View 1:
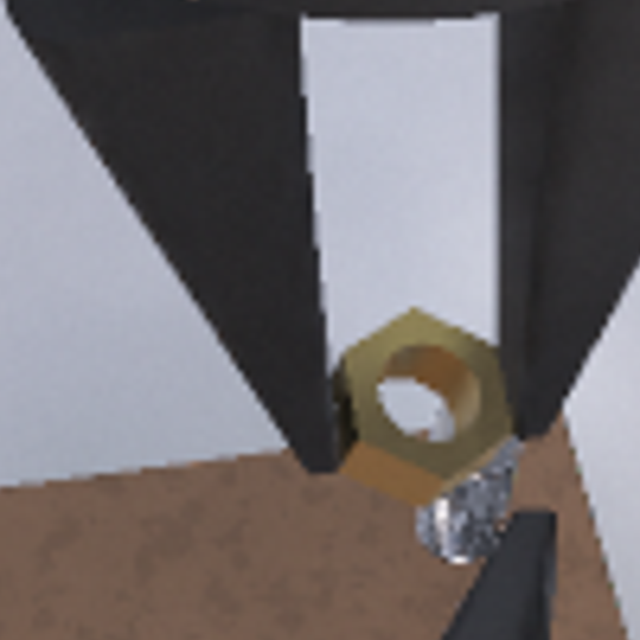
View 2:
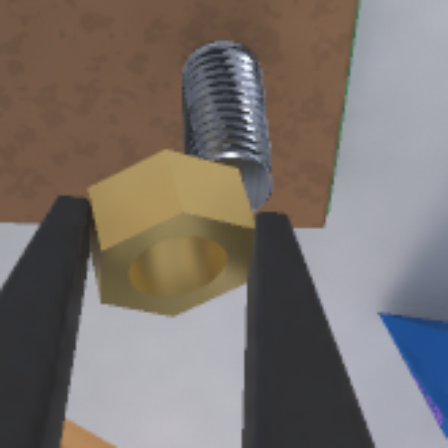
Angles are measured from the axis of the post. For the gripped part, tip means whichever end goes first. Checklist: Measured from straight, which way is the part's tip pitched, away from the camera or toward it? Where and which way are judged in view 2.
The tip is pitched 9° toward the camera.

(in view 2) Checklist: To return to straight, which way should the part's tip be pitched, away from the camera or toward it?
The tip should be pitched 9° away from the camera.

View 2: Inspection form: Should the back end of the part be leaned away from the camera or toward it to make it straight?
The back end should be leaned 9° toward the camera.

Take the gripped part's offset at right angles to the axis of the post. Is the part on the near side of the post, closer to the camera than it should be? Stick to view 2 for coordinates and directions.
Yes

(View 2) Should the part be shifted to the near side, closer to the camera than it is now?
No

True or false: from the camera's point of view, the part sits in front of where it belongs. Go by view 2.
True

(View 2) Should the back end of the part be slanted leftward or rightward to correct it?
It should be slanted leftward.

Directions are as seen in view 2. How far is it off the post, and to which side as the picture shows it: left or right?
8.9 mm to the left
